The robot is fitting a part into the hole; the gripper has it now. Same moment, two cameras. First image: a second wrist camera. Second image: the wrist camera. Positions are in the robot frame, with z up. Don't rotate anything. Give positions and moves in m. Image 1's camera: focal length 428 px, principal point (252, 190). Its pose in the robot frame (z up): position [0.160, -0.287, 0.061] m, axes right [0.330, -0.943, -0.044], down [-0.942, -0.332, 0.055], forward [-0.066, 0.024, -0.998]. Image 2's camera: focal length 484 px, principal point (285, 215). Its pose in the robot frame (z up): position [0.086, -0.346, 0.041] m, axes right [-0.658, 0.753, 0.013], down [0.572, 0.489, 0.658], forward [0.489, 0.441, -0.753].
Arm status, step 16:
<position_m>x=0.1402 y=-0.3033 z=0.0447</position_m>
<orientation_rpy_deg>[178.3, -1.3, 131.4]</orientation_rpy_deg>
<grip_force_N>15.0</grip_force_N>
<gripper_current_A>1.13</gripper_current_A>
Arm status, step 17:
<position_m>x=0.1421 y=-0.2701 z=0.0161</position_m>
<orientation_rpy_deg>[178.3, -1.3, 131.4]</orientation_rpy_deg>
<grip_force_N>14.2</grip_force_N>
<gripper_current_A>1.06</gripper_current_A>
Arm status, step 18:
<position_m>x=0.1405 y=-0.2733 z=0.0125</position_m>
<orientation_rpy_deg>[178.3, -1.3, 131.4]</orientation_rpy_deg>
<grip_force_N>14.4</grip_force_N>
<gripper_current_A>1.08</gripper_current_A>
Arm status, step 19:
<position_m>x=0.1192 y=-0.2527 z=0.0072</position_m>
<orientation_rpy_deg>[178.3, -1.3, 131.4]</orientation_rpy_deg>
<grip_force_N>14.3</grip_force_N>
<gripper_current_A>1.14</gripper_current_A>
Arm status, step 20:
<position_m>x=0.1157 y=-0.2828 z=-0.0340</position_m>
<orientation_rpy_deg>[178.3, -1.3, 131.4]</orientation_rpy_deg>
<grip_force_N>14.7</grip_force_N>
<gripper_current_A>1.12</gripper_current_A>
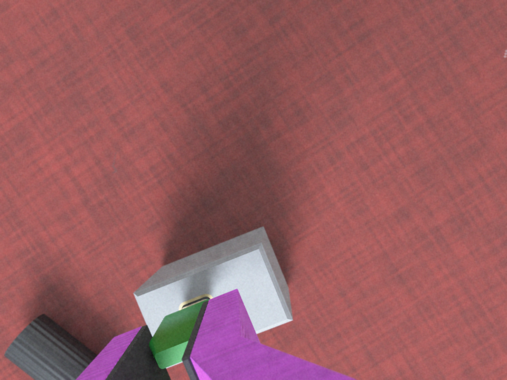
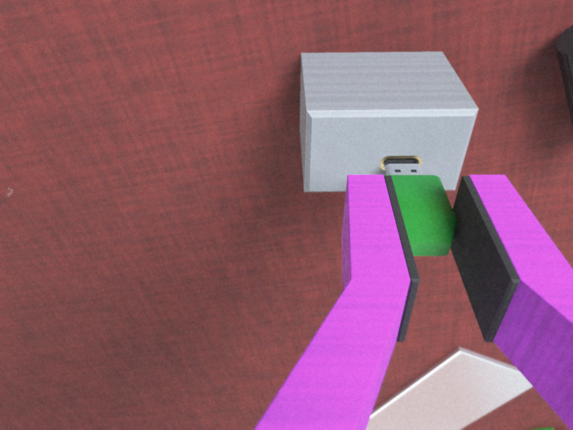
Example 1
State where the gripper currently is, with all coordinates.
x=0.1157 y=-0.2828 z=-0.0340
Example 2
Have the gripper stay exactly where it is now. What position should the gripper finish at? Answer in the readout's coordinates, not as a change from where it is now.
x=0.1157 y=-0.2828 z=-0.0340
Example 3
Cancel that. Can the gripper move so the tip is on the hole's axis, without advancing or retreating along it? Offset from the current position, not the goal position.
x=0.0000 y=0.0000 z=0.0000
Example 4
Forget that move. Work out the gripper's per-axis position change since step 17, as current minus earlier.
x=-0.0264 y=-0.0127 z=-0.0501
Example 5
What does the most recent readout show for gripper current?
1.12 A
